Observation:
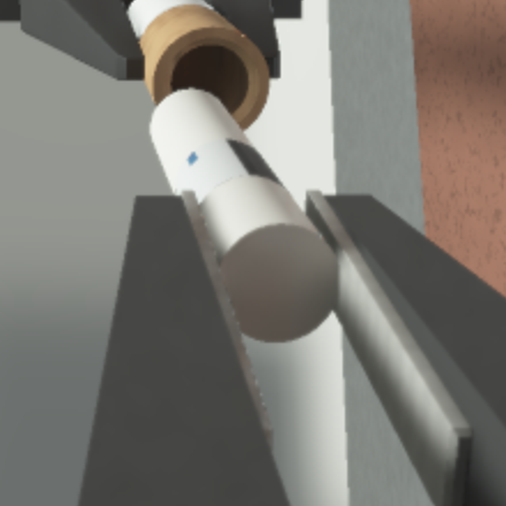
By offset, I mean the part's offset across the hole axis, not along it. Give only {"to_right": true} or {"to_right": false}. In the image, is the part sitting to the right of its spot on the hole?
{"to_right": false}

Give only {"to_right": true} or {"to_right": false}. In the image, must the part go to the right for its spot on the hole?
{"to_right": true}

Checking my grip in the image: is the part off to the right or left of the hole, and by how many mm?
Left, 7 mm

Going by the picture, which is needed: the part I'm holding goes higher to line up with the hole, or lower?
higher
